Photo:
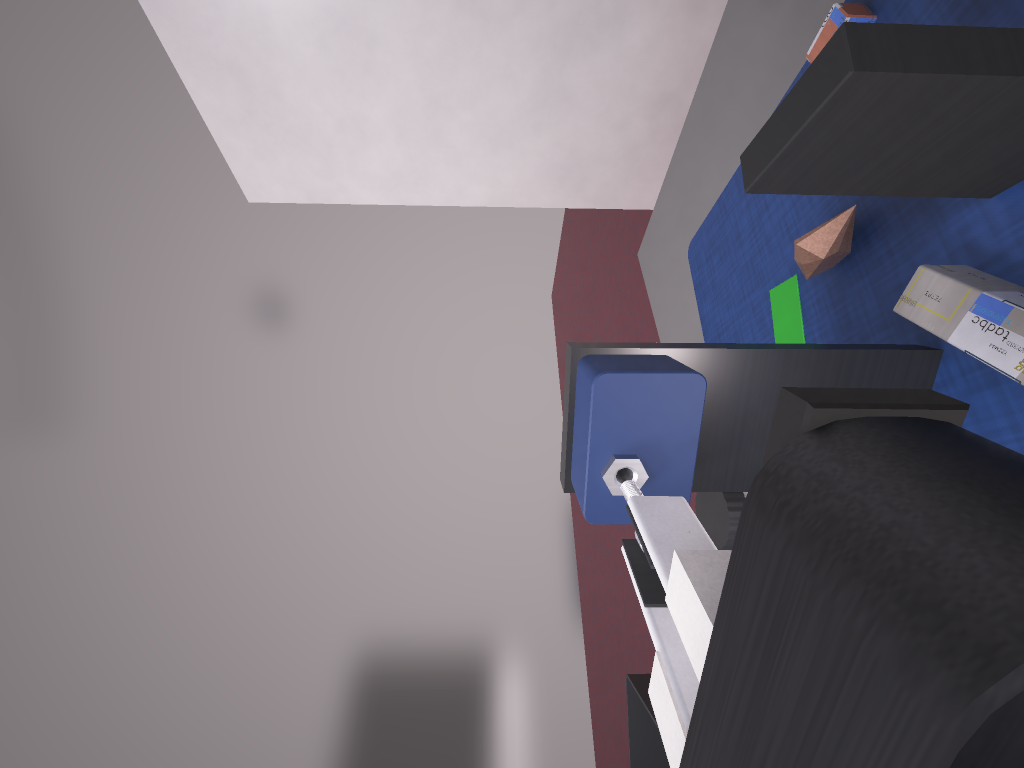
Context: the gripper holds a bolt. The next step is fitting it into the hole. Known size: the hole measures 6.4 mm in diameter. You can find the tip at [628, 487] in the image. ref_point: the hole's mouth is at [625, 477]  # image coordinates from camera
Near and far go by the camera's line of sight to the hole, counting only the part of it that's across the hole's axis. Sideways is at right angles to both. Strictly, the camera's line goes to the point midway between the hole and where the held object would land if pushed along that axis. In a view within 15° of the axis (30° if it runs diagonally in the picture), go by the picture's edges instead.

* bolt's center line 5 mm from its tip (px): [632, 494]
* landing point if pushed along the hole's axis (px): [624, 480]
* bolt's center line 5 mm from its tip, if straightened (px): [632, 494]
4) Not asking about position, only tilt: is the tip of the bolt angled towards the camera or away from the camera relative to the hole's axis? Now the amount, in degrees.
0°
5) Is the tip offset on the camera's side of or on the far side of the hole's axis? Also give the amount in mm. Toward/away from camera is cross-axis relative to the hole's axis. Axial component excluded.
0.9 mm to the far side
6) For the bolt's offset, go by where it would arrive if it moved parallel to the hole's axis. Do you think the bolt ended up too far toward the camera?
No
